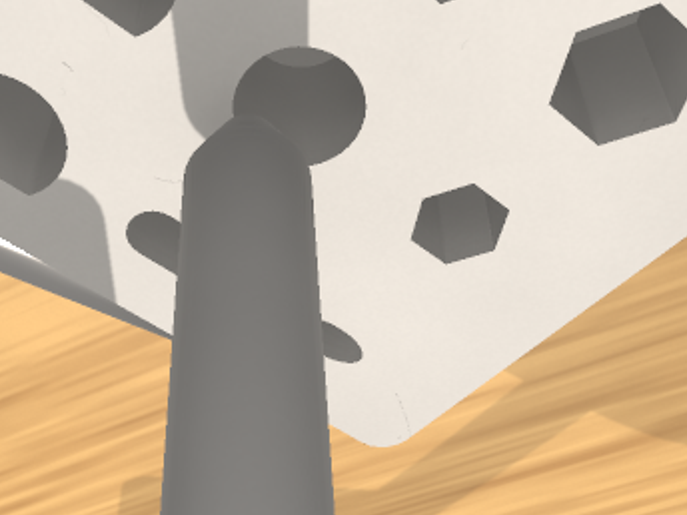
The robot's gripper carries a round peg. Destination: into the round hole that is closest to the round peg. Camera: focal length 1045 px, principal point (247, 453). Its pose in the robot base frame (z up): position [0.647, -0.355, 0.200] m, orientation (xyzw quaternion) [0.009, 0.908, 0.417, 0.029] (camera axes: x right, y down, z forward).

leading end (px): (247, 141)
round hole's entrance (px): (299, 109)
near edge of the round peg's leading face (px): (248, 114)
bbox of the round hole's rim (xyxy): [232, 46, 365, 166]
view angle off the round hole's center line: 31 degrees
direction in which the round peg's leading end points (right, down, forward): [0.00, -0.75, 0.66]
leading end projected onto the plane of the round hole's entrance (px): (248, 135)
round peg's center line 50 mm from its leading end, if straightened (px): (227, 391)
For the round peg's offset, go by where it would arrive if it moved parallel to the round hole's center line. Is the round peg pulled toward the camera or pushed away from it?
pushed
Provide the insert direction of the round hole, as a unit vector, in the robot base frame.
[0.00, 0.00, -1.00]
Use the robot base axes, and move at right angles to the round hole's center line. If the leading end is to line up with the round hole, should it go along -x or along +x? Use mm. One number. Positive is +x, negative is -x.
-7
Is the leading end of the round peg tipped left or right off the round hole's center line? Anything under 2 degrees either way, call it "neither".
left
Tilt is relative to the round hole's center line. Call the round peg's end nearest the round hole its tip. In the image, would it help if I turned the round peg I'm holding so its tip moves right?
Yes
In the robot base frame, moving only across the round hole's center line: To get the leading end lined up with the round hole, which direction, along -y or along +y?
-y
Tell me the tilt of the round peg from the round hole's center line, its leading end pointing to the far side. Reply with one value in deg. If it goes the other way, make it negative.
1
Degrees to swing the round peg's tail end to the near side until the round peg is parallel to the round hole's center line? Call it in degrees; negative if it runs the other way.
-1
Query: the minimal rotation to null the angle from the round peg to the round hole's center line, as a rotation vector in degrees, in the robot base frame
[0, 3, 0]
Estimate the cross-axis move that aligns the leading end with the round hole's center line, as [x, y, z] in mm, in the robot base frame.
[-7.4, -4.0, 0.0]
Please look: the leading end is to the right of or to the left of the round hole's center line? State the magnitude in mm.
left, 7 mm
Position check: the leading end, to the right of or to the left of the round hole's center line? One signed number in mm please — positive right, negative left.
-7
